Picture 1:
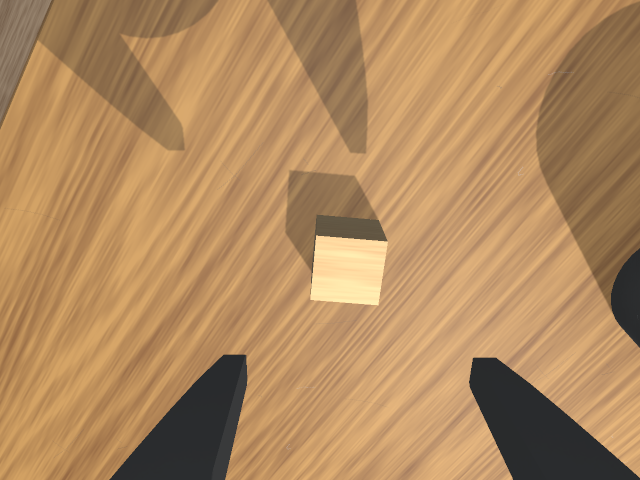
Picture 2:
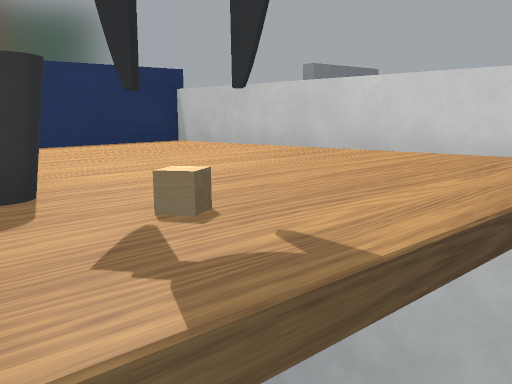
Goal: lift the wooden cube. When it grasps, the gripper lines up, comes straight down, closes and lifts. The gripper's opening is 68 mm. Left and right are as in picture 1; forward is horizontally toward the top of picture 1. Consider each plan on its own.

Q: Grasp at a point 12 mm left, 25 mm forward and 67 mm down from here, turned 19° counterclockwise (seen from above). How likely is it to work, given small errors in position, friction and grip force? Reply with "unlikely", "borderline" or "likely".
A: unlikely

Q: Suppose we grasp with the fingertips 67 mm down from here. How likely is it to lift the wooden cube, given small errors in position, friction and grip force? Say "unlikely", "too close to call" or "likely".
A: likely

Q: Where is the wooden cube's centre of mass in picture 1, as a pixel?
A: [346, 258]

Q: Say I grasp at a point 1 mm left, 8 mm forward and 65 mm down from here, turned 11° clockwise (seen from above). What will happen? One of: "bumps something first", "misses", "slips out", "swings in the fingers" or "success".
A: success

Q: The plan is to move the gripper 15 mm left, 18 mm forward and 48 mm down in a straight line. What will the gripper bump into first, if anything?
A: Nothing

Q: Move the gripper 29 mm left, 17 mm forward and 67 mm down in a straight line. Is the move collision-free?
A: No.

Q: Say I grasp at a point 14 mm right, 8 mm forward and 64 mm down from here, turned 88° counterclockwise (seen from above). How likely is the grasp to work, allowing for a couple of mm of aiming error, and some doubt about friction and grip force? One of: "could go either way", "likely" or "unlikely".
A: likely

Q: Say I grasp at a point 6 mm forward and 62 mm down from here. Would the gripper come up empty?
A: No.

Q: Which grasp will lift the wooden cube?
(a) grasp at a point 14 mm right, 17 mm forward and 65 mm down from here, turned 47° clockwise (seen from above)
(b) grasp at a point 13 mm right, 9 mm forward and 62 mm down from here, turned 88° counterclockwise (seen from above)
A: (b)

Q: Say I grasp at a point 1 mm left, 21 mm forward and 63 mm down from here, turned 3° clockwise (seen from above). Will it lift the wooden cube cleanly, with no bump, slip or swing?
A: Yes.
